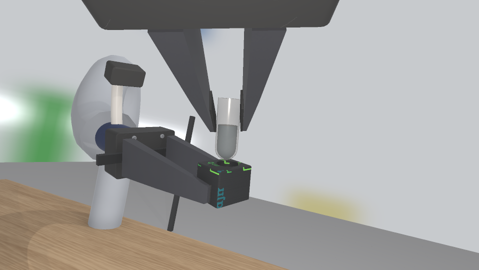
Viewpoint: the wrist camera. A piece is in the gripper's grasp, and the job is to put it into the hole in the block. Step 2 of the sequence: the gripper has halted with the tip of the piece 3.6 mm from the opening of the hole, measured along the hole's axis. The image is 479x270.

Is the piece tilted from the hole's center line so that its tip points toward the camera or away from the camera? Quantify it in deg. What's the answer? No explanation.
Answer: 0°
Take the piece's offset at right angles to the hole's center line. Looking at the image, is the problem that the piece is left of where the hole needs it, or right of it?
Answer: It's left of it.
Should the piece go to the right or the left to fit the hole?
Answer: It should go to the right.
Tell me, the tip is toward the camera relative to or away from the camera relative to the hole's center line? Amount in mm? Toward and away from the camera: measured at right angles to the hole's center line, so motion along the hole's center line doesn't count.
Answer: Unclear from this view: probably between 5.0 mm toward and 9.0 mm away. A closer look or another angle would help.
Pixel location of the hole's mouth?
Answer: [227, 163]
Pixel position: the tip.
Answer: [225, 159]
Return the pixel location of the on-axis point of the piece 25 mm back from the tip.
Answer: [227, 129]
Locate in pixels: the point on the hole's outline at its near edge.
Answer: [227, 166]
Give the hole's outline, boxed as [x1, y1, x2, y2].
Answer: [216, 160, 239, 166]
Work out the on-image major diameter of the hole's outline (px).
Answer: 23 px
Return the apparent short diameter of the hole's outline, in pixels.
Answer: 6 px
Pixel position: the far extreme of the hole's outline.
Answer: [227, 160]
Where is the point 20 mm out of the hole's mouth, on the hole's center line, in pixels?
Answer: [229, 139]
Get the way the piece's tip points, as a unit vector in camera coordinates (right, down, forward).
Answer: [-0.08, 0.99, 0.12]
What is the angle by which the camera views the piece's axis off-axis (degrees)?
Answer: 77°
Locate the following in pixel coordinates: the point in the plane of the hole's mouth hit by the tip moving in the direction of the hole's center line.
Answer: [225, 163]
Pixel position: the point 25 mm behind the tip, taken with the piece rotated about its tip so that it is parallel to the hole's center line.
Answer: [227, 129]
